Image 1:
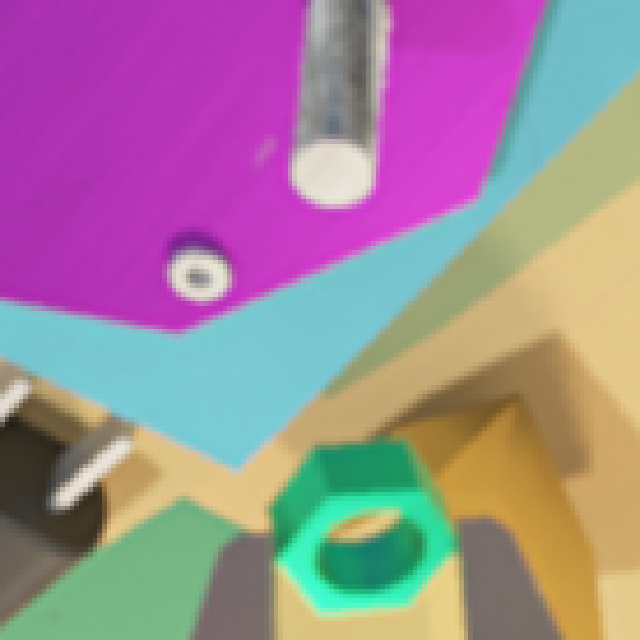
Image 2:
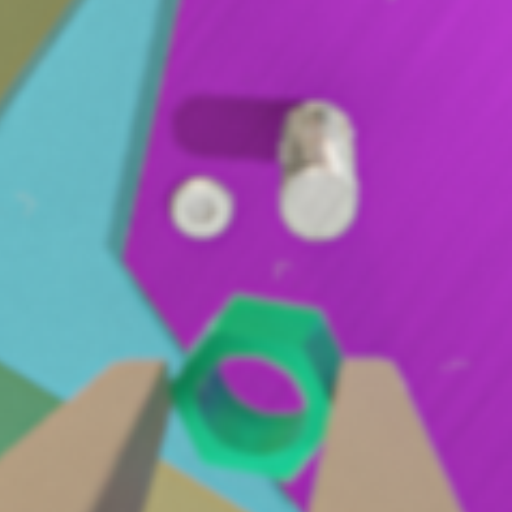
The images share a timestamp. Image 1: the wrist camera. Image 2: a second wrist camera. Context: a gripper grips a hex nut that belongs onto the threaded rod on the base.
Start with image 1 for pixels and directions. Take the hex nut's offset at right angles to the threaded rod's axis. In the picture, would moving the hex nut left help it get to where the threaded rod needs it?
Yes
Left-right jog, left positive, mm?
3.2 mm
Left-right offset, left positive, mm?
-3.2 mm
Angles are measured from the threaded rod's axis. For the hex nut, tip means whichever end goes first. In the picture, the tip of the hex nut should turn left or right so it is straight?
right
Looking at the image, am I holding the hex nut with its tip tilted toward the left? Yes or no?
Yes
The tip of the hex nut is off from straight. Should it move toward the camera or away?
toward
